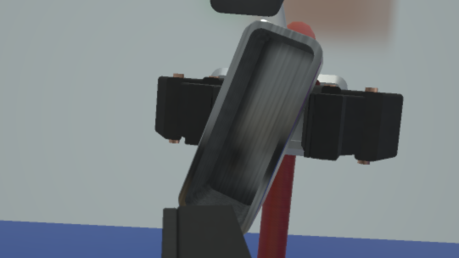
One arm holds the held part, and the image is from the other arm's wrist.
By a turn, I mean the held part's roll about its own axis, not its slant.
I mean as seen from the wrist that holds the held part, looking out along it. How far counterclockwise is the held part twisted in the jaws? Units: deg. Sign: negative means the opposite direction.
18
